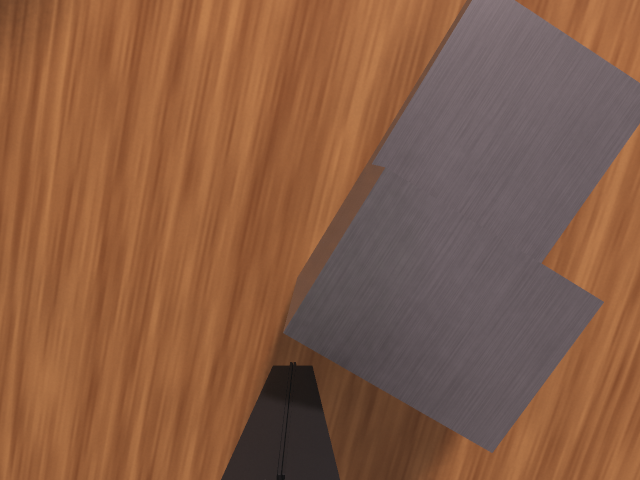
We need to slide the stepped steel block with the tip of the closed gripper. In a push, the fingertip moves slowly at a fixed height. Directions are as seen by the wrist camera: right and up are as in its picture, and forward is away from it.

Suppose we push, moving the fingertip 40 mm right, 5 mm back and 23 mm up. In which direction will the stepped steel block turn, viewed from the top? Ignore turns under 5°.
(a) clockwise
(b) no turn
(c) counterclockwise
c

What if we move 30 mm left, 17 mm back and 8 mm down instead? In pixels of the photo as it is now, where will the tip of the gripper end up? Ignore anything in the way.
(168, 438)
